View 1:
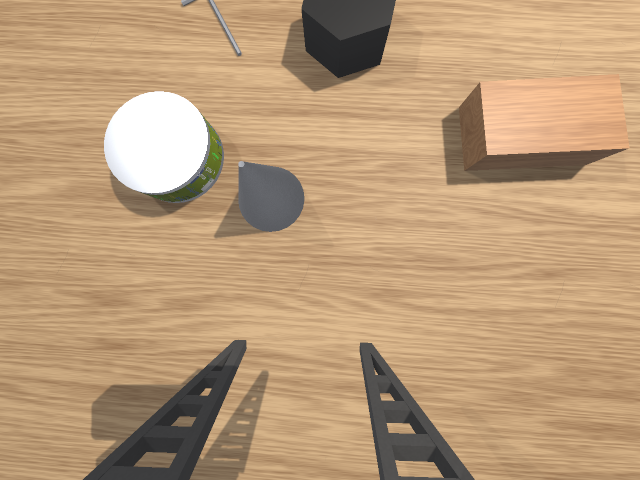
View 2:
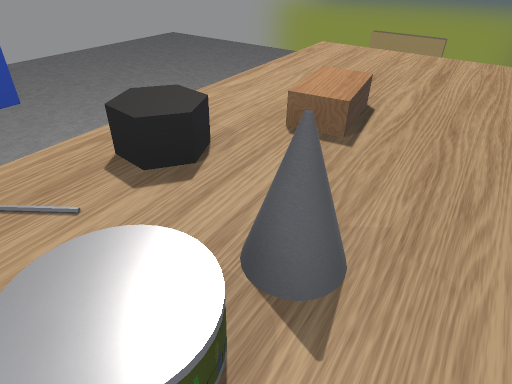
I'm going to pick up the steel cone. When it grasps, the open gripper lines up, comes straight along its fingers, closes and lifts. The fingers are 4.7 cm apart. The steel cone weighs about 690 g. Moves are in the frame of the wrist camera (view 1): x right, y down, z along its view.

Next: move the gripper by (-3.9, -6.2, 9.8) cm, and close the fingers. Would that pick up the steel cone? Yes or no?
No
